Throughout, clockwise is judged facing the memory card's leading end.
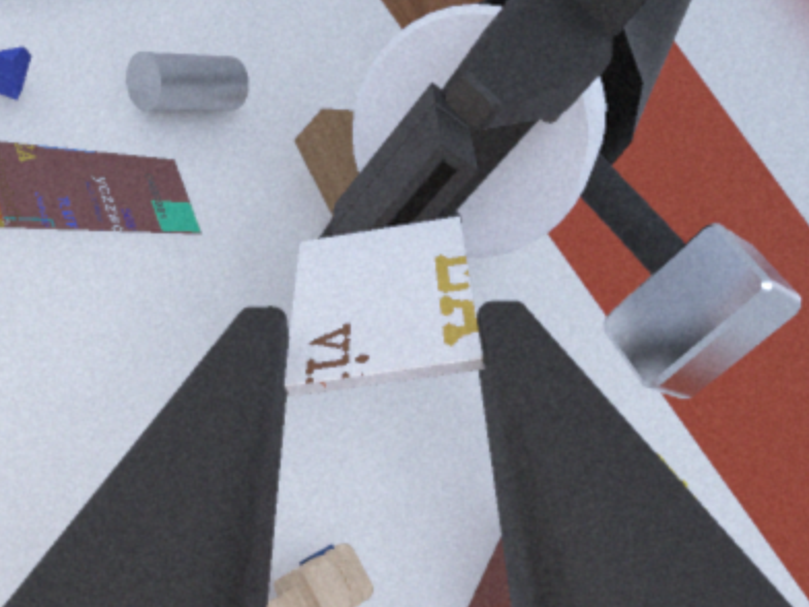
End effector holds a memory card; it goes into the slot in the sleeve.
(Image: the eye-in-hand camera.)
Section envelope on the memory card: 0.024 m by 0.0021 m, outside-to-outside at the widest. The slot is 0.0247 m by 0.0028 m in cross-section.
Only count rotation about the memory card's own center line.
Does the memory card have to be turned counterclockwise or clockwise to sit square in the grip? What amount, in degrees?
9° counterclockwise

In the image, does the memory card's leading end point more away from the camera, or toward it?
Away
